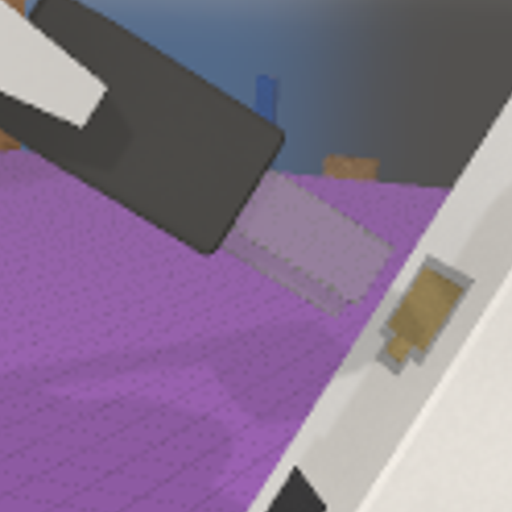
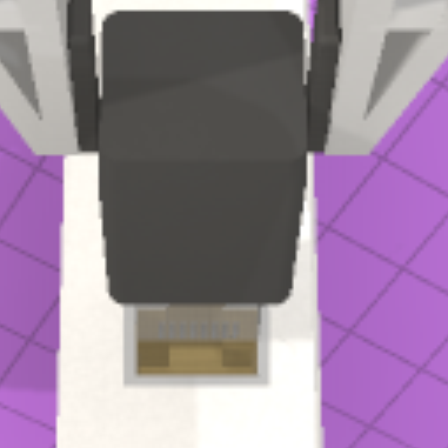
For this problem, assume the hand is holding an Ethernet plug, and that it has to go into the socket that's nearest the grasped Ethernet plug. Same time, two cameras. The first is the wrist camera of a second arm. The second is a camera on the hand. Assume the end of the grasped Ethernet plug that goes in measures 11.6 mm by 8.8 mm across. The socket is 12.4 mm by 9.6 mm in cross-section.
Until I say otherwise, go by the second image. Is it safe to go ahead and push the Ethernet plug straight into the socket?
Yes. It's lined up and straight, so slide it straight in.
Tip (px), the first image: [361, 267]
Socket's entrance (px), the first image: [424, 307]
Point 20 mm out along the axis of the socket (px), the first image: [260, 202]
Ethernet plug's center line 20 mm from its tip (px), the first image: [192, 160]
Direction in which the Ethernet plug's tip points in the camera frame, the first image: [0.81, 0.48, 0.33]
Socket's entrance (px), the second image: [196, 342]
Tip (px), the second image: [197, 309]
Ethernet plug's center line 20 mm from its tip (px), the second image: [200, 211]
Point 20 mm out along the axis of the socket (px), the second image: [198, 253]
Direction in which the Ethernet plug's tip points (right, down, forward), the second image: [0.00, 0.35, 0.94]
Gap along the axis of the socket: 7.8 mm
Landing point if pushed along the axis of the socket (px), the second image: [197, 342]
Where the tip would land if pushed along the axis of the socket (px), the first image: [424, 307]
